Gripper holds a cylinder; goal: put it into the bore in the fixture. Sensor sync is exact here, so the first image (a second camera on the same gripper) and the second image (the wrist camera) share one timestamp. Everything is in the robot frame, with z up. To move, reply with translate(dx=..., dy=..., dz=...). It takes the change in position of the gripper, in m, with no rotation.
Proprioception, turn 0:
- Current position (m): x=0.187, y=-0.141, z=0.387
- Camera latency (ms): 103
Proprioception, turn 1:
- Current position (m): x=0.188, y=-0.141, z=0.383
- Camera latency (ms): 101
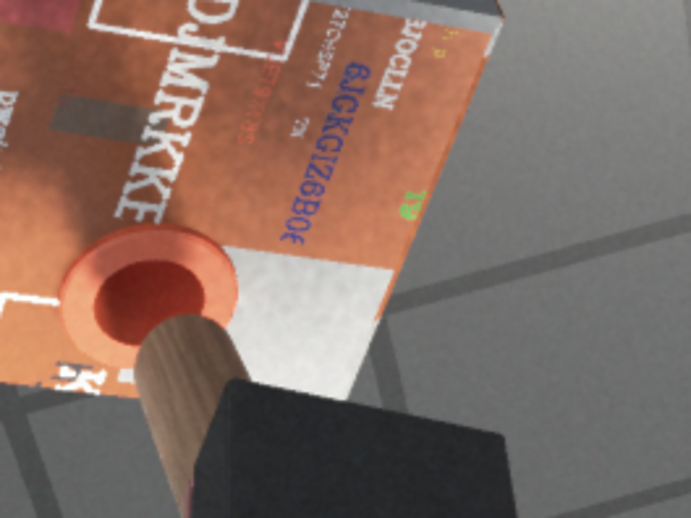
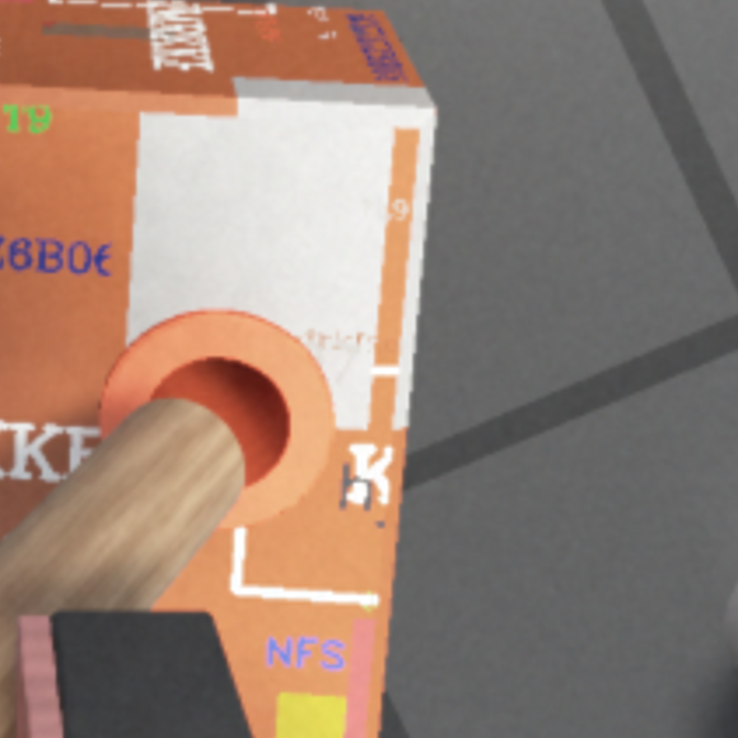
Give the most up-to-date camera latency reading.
101 ms
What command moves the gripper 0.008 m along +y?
translate(dx=0.000, dy=0.008, dz=0.000)
